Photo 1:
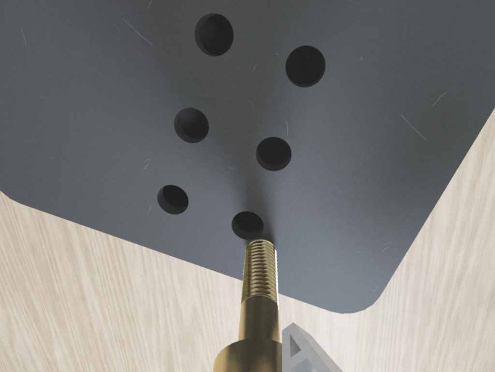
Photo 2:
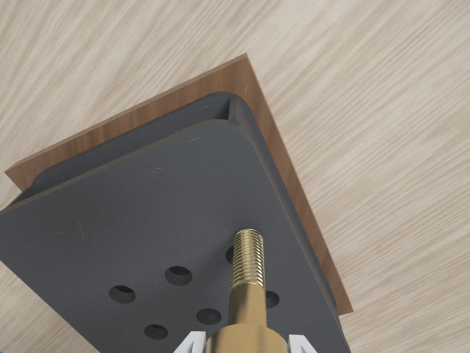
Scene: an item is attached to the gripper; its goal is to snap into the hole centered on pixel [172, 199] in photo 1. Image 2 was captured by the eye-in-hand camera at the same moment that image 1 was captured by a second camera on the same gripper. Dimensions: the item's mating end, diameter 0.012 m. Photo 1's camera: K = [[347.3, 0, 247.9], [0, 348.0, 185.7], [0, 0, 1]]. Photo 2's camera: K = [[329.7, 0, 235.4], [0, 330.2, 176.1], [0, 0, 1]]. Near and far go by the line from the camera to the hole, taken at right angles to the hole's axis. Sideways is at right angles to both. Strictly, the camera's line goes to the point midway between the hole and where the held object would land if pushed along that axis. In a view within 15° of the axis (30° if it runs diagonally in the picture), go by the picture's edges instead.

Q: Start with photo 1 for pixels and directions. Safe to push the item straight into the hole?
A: No. Tilt the item's rear end 5.5 degrees left, pivoting on its tip. Move the item 38.9 mm left and 3.9 mm toward the camera. Then push it straight in.
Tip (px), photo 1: [260, 251]
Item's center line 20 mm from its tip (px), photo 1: [260, 286]
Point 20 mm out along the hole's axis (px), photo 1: [152, 225]
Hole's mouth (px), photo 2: [266, 299]
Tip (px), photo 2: [248, 240]
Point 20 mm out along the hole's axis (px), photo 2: [269, 339]
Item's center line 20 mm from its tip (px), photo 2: [248, 273]
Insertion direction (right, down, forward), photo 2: [0.02, -0.50, 0.87]
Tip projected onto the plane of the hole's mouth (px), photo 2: [248, 236]
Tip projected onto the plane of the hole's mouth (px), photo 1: [261, 248]
